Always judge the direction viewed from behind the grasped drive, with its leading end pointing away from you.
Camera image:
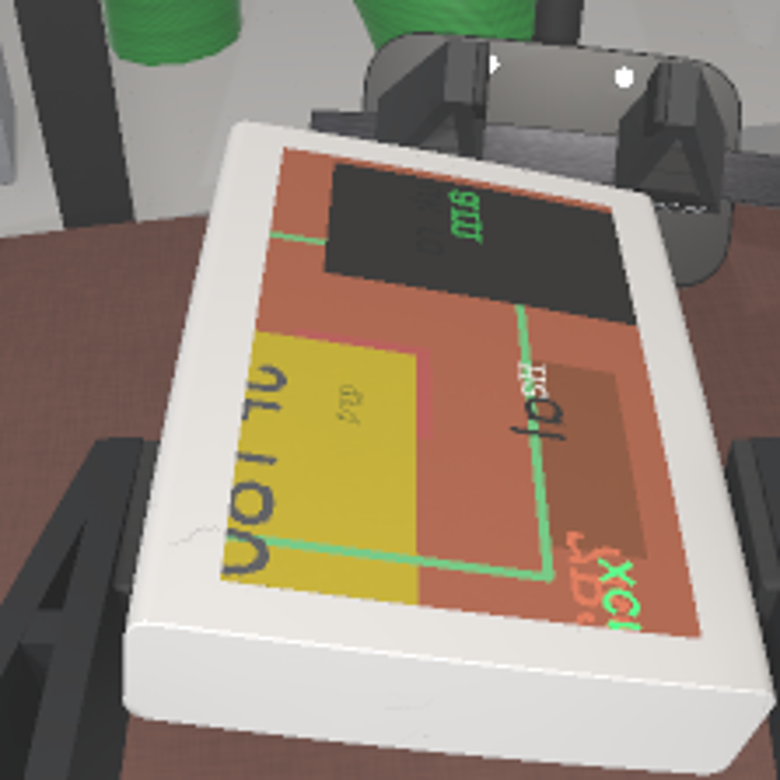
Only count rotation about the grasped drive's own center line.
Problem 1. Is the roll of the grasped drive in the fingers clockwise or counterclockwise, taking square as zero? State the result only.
clockwise
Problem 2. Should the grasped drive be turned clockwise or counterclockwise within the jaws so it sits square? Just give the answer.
counterclockwise
